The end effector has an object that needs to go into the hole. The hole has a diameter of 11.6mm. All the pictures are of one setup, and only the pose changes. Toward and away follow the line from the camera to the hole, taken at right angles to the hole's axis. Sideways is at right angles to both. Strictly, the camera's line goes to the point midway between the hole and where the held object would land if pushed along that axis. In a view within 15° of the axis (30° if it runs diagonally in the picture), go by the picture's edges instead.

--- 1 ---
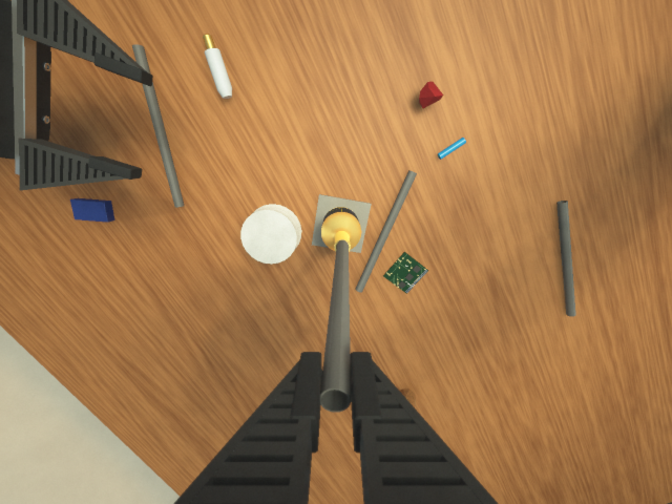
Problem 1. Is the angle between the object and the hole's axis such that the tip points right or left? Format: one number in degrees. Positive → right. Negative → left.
2
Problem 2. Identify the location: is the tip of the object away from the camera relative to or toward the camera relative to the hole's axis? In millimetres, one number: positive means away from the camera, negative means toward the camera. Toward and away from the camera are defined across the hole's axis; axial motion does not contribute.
-2.9
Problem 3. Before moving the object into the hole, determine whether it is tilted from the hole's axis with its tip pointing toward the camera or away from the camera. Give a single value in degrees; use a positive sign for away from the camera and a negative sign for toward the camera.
-1
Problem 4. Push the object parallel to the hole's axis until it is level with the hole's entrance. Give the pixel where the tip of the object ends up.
(342, 244)
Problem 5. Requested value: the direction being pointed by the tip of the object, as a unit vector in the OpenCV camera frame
[0.04, -0.33, 0.94]
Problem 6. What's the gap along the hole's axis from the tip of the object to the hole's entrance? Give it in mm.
Unclear from this far: roughly 0 to 8 mm. A closer look would help.

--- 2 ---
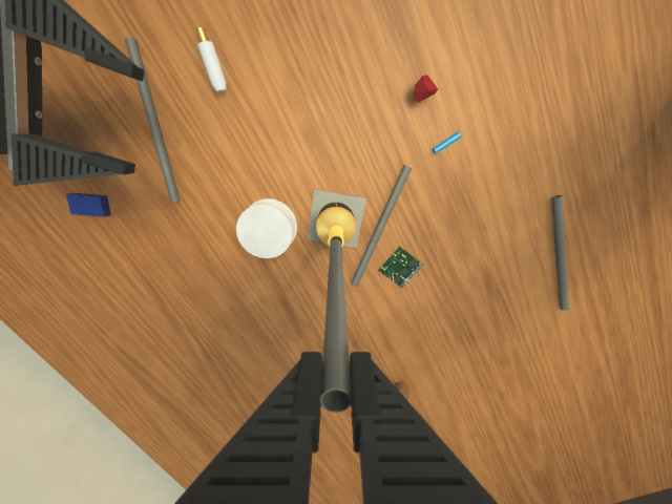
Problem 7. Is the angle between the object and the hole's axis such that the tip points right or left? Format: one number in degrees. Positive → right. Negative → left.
0
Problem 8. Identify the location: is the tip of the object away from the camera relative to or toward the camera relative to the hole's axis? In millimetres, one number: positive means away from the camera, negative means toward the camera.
0.0
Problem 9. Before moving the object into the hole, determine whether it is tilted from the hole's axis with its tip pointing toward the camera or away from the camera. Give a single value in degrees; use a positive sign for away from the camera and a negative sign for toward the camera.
0
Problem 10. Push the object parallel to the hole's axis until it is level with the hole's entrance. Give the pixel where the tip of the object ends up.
(336, 242)
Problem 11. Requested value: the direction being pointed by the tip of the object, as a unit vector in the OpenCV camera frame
[0.00, -0.34, 0.94]
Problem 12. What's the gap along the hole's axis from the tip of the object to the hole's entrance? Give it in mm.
Unclear from this far: roughly 0 to 11 mm. A closer look would help.

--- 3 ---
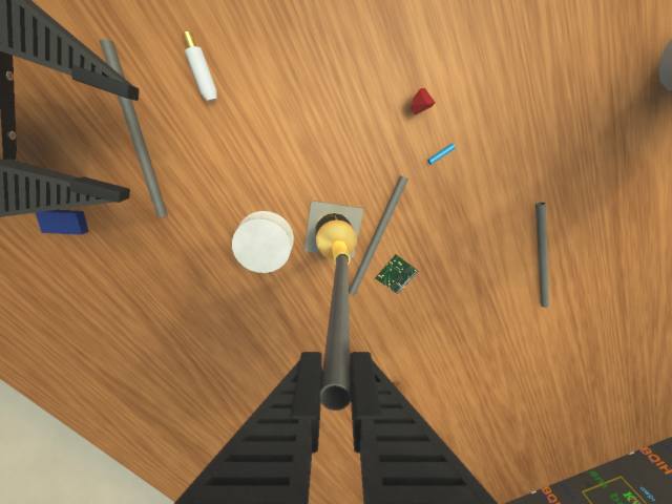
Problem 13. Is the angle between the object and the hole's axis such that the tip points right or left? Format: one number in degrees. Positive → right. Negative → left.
5
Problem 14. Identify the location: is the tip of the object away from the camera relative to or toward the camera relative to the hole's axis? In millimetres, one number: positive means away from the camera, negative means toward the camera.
-0.1
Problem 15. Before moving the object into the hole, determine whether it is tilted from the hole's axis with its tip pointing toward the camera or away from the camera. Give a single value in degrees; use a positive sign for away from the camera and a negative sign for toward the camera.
9
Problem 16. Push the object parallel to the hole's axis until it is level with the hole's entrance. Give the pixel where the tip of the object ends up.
(341, 259)
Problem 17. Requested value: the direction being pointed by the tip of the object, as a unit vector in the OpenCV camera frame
[0.04, -0.24, 0.97]
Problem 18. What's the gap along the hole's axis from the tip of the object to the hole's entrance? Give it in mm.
1.7 mm

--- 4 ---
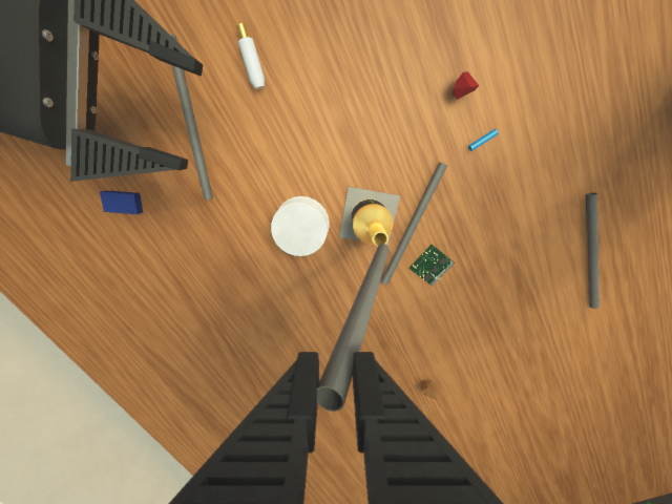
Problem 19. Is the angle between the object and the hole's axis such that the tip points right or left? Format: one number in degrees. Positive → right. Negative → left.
13
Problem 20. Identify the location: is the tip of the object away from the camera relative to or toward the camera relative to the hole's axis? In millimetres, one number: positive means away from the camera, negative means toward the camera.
4.8
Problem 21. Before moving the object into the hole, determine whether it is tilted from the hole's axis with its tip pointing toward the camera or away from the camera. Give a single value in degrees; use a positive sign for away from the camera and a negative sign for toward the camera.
8
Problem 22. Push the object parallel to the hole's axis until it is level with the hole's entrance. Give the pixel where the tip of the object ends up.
(380, 244)
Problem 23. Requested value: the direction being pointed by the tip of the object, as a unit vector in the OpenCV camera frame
[0.27, -0.31, 0.91]
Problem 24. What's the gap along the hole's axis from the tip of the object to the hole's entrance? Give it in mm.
Unclear from this far: roughly 0 to 16 mm. A closer look would help.

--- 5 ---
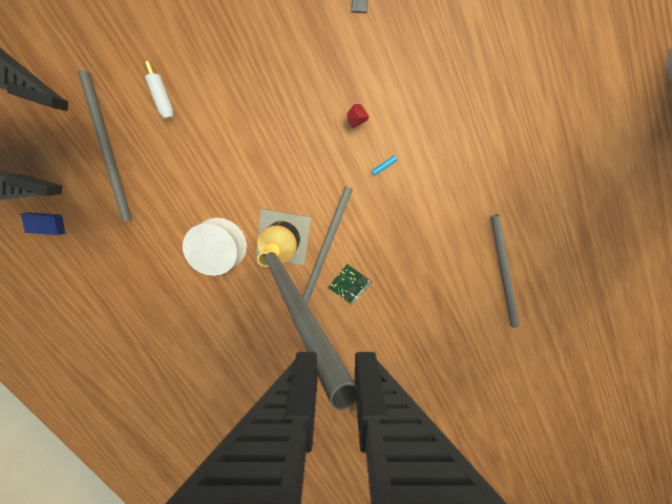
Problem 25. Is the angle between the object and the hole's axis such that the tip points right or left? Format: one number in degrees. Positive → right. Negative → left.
-21
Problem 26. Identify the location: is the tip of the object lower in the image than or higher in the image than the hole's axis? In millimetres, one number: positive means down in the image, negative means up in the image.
-8.2
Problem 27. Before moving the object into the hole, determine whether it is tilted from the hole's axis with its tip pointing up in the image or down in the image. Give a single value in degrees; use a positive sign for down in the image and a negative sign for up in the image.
0
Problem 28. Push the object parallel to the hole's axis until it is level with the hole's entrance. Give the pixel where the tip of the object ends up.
(276, 251)
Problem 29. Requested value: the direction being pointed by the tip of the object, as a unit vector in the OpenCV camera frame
[-0.36, -0.26, 0.90]
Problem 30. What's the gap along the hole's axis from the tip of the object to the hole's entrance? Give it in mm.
20.6 mm

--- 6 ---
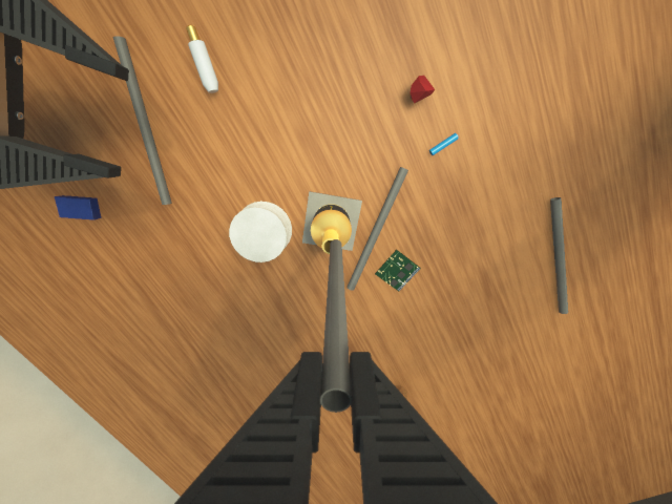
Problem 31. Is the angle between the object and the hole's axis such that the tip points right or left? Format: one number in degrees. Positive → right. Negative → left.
0
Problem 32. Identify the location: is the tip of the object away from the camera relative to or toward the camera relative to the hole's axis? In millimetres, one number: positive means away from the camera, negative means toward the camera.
-1.7
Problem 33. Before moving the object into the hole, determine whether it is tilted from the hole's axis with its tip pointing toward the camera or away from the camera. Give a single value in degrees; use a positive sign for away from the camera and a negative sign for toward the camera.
0
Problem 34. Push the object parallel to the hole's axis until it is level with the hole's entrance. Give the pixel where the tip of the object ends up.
(336, 244)
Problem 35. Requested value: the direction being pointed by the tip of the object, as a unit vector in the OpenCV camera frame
[0.00, -0.34, 0.94]
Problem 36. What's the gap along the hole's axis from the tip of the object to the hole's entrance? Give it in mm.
Unclear from this far: roughly 0 to 4 mm. A closer look would help.

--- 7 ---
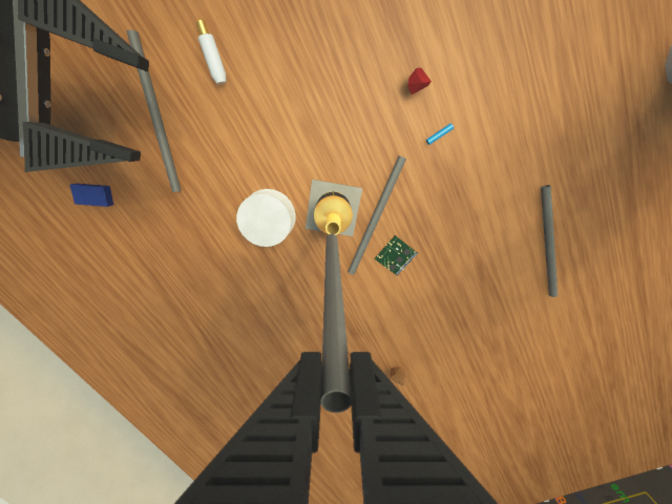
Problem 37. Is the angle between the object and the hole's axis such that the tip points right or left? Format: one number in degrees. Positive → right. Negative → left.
-1
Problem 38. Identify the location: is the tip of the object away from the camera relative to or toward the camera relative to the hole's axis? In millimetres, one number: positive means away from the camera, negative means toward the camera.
3.5
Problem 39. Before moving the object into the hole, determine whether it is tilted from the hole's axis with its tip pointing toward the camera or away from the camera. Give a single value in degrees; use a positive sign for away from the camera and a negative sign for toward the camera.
-1
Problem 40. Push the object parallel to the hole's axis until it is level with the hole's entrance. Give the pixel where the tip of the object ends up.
(331, 232)
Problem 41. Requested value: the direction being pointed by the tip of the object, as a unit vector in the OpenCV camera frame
[-0.02, -0.37, 0.93]
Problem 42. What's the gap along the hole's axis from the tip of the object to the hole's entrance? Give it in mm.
Unclear from this far: roughly 0 to 26 mm. A closer look would help.

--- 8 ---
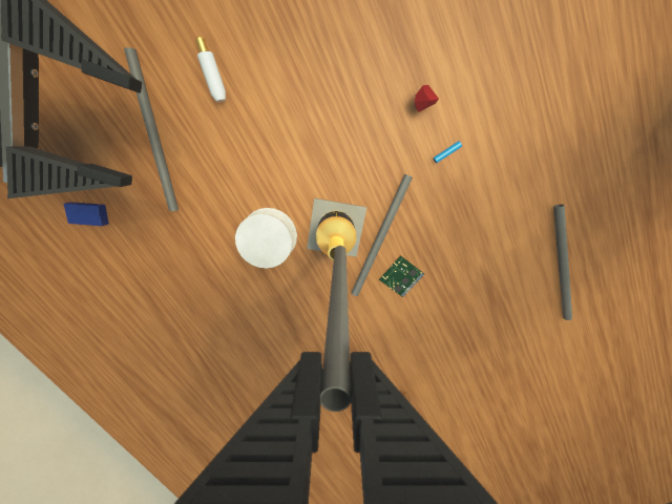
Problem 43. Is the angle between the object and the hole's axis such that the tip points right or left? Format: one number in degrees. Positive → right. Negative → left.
1
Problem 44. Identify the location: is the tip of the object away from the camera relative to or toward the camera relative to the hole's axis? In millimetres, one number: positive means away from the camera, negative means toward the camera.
-2.7
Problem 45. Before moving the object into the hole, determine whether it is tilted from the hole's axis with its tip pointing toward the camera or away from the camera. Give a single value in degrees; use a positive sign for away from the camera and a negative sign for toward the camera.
1
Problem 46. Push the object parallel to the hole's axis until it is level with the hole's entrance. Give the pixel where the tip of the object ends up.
(340, 250)
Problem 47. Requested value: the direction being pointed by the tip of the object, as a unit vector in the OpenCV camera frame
[0.03, -0.30, 0.95]
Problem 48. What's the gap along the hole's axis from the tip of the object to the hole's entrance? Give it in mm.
Unclear from this far: roughly 0 to 4 mm. A closer look would help.
